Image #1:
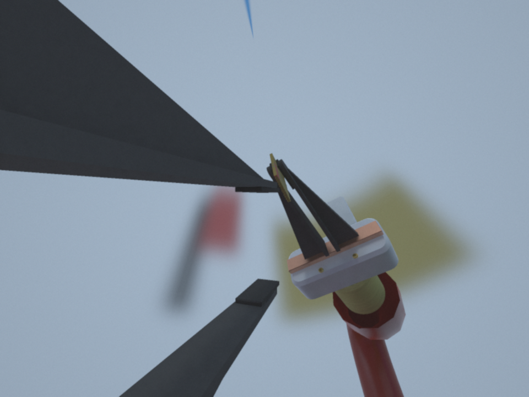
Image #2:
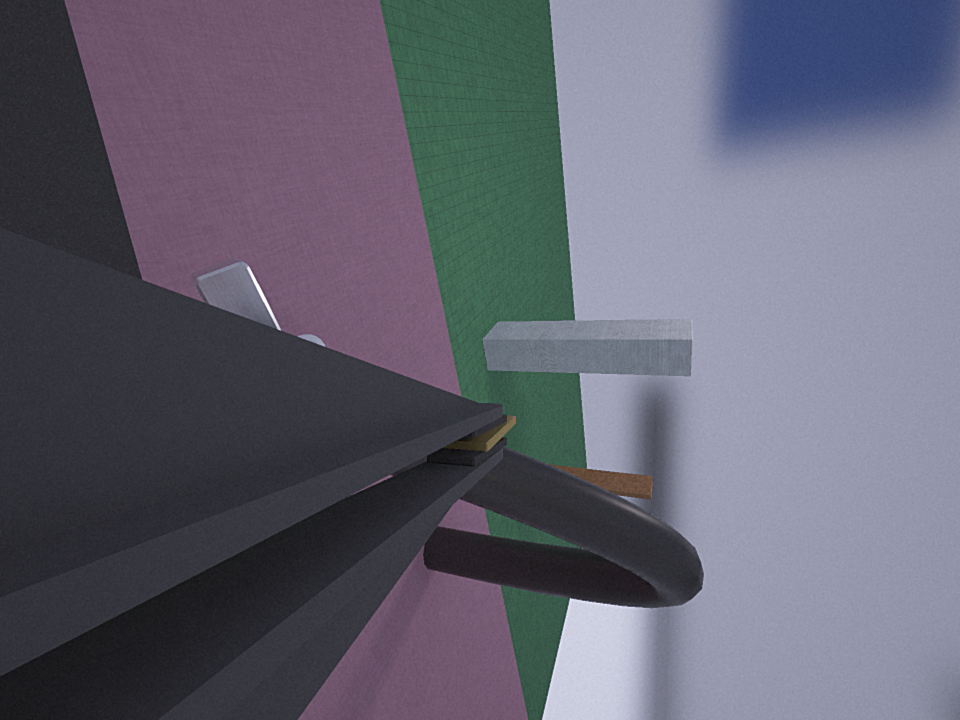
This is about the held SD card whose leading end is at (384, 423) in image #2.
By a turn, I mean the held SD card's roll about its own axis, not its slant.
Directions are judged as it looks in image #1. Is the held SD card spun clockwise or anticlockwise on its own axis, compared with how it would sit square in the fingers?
Clockwise
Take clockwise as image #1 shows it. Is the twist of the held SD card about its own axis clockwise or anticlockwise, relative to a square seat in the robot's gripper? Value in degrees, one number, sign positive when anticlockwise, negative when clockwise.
-7
